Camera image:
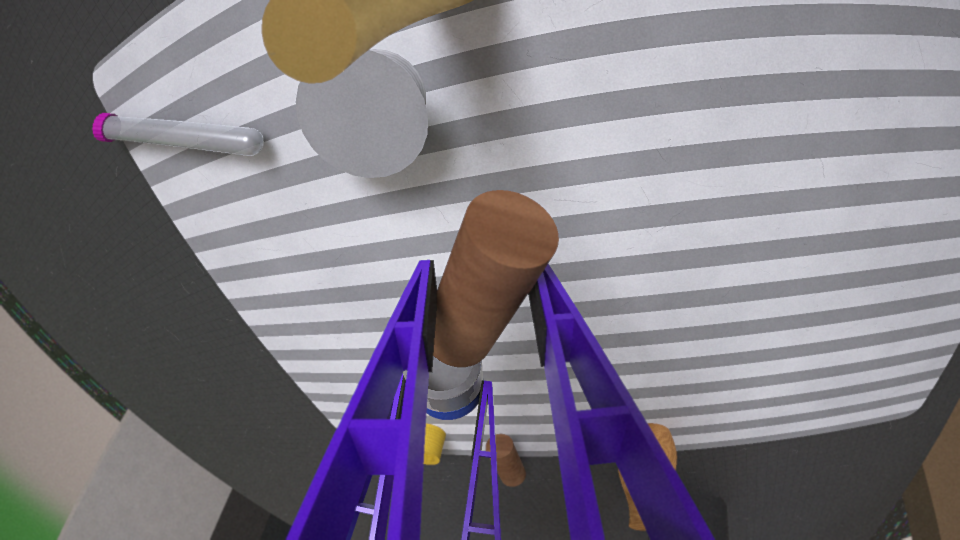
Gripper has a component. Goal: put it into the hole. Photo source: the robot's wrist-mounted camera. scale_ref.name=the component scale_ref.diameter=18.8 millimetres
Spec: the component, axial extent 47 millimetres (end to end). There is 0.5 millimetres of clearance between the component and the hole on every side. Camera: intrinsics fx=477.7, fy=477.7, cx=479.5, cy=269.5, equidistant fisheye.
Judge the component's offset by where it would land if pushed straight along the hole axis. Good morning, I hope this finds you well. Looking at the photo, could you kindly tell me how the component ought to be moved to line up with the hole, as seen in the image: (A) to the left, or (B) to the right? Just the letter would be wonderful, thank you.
A
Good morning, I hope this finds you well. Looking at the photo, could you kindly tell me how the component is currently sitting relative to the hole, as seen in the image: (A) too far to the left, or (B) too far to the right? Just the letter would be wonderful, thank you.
B
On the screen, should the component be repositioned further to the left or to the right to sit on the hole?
It should be repositioned further to the left.
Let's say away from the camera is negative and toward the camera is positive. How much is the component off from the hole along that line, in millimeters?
+2.5 mm
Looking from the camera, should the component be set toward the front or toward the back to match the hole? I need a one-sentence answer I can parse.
It should be set toward the back.
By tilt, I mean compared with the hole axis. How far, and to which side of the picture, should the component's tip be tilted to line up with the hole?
17° to the right
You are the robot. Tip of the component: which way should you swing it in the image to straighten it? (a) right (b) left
a
